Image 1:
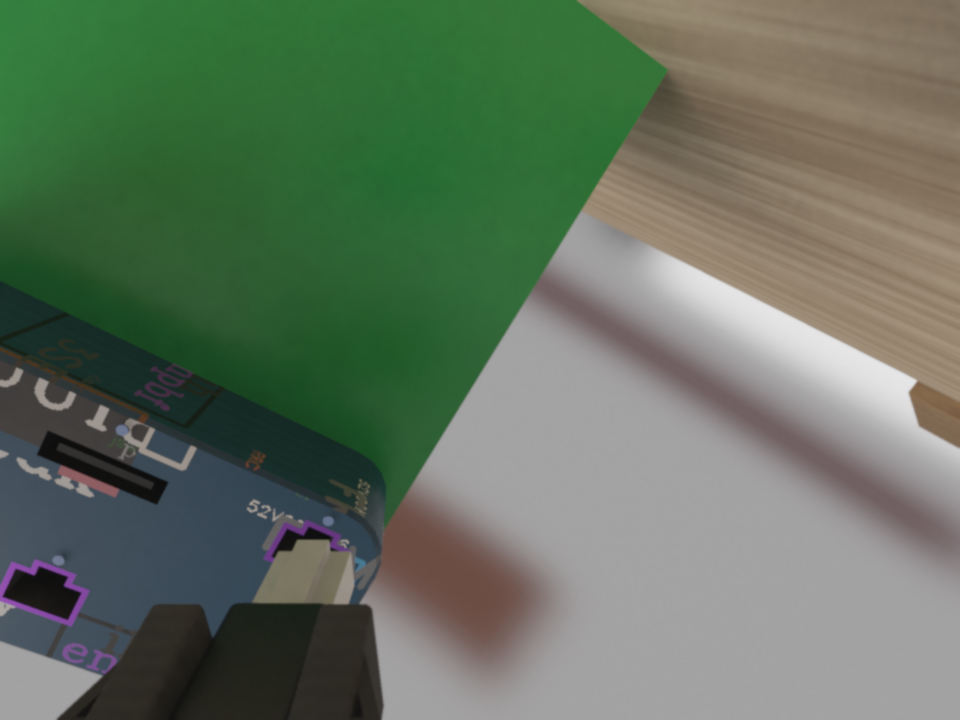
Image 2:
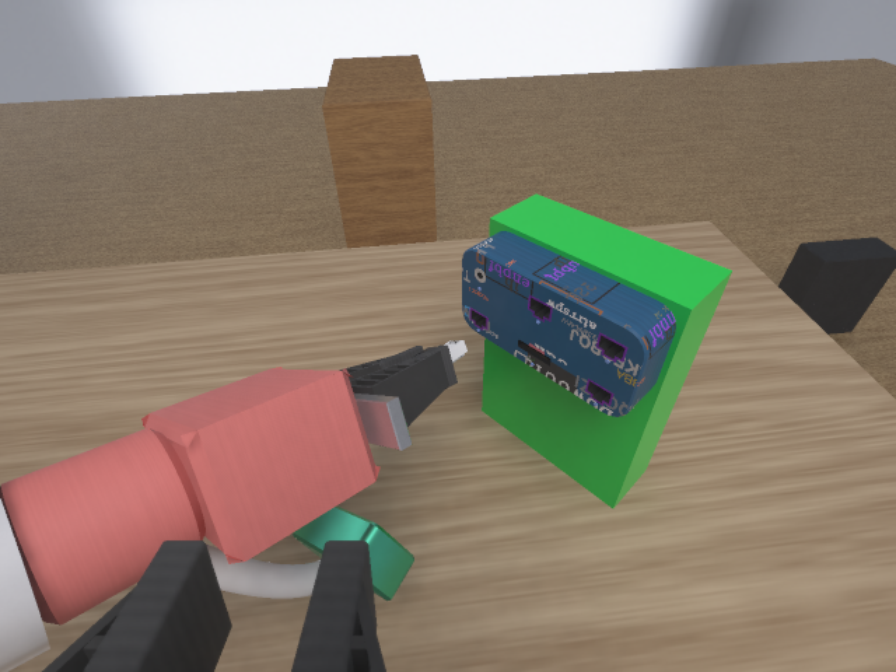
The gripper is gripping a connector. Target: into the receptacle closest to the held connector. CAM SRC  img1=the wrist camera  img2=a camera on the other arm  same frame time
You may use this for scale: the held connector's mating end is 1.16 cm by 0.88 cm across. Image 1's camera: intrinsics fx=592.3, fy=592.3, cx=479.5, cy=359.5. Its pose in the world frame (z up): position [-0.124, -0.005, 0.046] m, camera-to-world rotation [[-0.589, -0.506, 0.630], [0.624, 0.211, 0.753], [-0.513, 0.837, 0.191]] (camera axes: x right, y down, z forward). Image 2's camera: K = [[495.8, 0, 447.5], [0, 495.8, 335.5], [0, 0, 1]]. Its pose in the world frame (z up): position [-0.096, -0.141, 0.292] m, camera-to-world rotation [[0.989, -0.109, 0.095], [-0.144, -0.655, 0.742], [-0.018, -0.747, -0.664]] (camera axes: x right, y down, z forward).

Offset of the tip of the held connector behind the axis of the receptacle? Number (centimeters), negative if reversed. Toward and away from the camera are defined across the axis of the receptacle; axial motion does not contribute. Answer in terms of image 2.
+0.75

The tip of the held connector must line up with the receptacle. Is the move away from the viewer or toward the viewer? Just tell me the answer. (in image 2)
Toward

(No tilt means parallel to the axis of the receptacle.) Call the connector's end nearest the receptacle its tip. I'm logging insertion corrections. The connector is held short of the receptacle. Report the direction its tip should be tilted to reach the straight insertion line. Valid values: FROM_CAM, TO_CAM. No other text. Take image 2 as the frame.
TO_CAM

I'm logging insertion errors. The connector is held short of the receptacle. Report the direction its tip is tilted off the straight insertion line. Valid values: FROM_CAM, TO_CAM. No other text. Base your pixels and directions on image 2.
FROM_CAM

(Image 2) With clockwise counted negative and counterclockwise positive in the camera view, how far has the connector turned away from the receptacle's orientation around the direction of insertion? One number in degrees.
+32°

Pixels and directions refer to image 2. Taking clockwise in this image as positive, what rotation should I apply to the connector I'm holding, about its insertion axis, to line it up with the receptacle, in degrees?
+32°
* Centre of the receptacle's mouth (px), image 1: (307, 554)
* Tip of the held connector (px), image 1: (317, 567)
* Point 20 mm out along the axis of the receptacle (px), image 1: (287, 630)
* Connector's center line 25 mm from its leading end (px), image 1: (261, 704)
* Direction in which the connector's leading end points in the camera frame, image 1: [0.02, -0.34, 0.94]
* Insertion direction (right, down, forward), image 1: [-0.11, -0.29, 0.95]
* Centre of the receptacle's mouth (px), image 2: (478, 318)
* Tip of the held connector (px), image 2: (458, 345)
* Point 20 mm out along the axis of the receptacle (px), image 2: (453, 335)
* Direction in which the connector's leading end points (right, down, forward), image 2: [0.66, -0.42, 0.63]
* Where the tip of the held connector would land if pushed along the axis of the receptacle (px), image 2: (478, 332)
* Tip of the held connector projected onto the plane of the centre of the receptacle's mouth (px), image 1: (330, 513)

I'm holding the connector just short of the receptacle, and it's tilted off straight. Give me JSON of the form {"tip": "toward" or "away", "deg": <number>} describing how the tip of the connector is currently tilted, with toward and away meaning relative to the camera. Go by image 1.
{"tip": "toward", "deg": 5}

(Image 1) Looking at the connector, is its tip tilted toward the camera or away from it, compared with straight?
toward
